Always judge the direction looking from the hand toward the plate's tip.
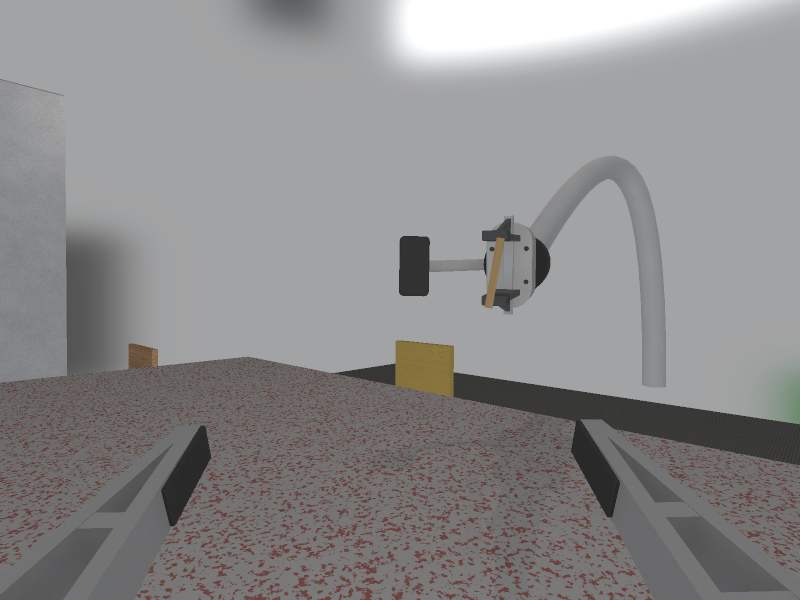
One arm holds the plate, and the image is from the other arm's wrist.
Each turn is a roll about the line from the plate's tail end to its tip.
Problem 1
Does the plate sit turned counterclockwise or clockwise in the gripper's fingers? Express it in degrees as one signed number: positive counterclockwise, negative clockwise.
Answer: 10

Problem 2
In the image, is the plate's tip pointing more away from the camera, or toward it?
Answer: Toward

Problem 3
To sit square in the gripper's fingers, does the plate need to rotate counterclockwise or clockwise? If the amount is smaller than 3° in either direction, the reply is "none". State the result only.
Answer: Clockwise
